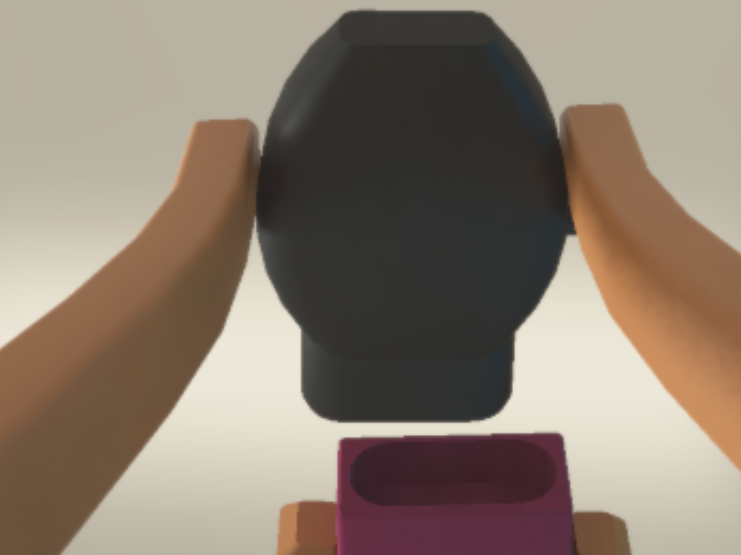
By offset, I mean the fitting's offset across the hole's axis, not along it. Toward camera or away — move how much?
1.1 mm away from the camera.

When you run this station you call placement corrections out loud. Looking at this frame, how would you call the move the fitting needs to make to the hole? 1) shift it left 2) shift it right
2

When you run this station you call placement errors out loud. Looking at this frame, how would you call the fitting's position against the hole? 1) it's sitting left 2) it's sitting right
1

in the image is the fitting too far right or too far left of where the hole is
too far left

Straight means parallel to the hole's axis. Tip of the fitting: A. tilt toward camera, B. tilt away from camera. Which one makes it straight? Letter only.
B
